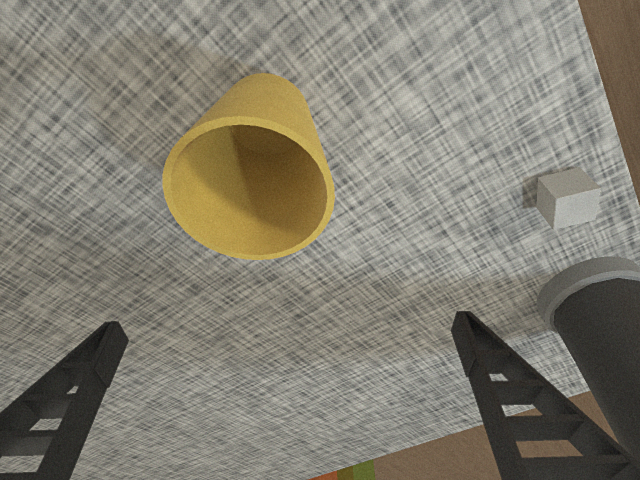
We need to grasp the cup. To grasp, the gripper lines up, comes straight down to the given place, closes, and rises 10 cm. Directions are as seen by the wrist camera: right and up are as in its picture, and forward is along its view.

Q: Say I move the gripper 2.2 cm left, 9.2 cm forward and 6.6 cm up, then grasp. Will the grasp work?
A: Yes.

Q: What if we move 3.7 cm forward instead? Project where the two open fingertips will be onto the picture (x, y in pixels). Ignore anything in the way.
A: [171, 308] and [421, 301]

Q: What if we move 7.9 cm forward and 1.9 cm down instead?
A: [203, 332] and [399, 327]

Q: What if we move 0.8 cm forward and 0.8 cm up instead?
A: [137, 299] and [444, 289]

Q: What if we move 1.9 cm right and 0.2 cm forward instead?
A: [191, 328] and [515, 319]

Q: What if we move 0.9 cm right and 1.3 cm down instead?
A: [155, 376] and [483, 366]

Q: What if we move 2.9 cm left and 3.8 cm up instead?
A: [23, 201] and [352, 191]

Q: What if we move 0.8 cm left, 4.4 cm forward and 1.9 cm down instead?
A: [159, 352] and [396, 345]

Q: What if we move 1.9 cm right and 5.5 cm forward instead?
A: [230, 301] and [453, 294]
